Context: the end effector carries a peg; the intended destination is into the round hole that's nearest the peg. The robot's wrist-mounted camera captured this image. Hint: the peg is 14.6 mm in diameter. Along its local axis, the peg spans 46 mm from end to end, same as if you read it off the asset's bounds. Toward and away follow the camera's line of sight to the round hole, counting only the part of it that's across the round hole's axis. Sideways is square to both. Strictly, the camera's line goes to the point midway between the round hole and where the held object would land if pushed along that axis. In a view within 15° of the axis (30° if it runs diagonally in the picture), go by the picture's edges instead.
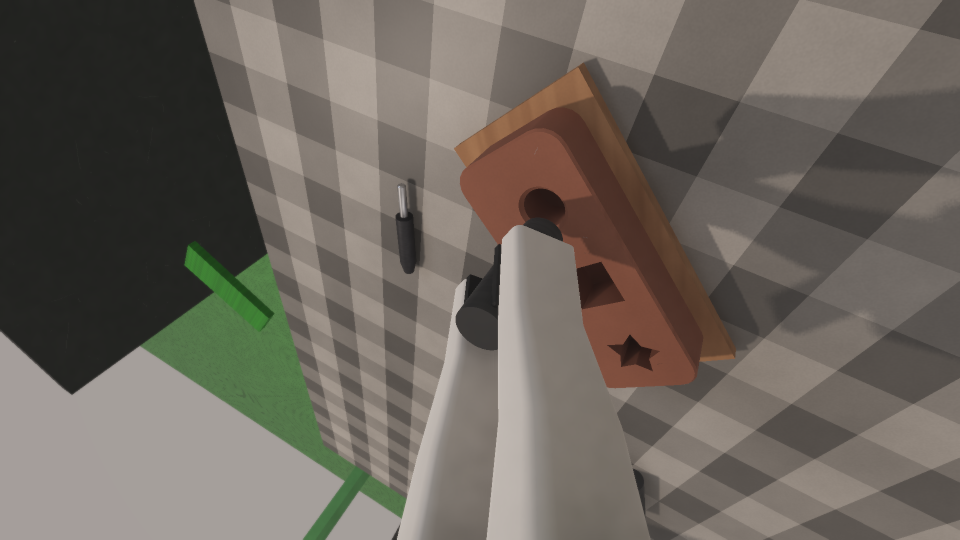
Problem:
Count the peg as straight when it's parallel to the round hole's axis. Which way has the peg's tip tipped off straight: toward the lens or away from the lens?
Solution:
Away from the lens, by 3°.
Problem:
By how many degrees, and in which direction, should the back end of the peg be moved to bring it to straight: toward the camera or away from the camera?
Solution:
3°, away from the camera
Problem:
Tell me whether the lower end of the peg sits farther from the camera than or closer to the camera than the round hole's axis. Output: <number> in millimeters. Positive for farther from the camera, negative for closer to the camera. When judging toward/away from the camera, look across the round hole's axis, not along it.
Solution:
1.8
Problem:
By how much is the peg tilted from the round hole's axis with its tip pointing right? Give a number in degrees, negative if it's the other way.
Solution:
0
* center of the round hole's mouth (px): (542, 210)
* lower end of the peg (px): (541, 237)
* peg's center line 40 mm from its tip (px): (490, 314)
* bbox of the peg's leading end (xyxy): [521, 217, 562, 255]
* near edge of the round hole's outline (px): (553, 195)
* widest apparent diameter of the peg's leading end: 44 px
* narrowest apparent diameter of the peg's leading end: 35 px
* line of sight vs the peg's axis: 38°
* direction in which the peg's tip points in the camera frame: [0.44, -0.57, 0.70]
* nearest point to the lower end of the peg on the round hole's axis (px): (531, 225)
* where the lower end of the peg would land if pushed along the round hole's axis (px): (551, 221)
